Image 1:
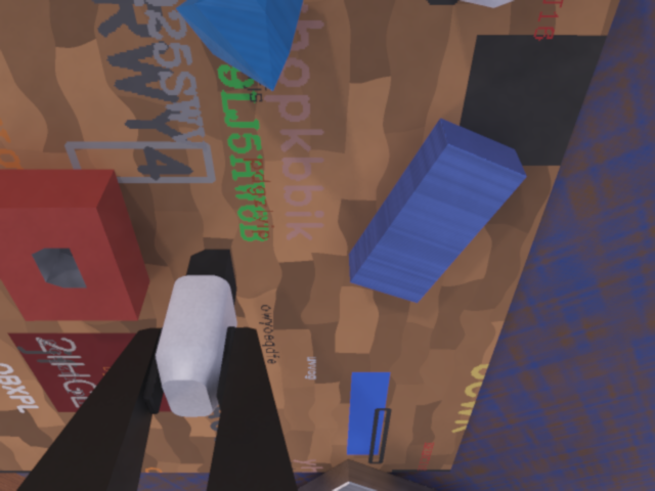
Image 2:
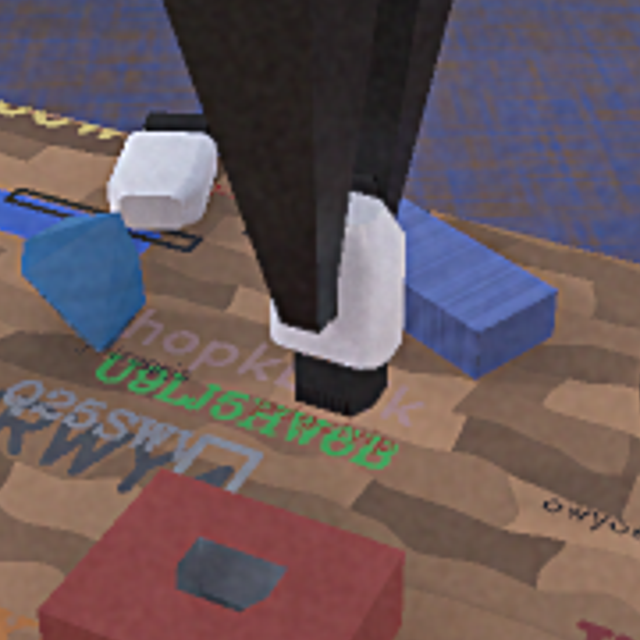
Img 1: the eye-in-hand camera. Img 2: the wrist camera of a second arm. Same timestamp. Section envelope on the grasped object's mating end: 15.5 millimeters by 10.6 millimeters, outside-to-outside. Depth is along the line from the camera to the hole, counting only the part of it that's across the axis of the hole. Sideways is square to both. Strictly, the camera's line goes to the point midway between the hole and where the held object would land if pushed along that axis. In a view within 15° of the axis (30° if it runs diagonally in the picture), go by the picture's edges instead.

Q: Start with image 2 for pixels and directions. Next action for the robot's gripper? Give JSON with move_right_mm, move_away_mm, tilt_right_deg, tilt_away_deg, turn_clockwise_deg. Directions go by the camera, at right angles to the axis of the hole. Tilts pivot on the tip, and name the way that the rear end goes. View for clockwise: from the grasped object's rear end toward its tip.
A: {"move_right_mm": -18.7, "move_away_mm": -39.7, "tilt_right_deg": 0, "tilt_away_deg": 0, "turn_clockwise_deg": 1}
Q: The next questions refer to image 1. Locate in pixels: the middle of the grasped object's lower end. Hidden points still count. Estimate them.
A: (214, 269)
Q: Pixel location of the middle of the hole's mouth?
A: (58, 268)
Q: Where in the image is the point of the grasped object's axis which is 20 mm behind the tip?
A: (202, 328)
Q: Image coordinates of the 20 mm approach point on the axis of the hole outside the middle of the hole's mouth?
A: (30, 326)
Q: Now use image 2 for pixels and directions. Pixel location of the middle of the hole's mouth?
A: (225, 575)
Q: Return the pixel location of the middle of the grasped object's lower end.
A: (336, 393)
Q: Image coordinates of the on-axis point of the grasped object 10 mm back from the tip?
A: (336, 348)
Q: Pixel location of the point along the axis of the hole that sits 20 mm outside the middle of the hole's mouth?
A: (221, 476)
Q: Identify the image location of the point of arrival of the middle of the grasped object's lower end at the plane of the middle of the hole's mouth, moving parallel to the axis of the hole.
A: (335, 405)
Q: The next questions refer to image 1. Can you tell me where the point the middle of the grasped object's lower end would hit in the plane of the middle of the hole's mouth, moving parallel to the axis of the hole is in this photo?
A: (215, 261)
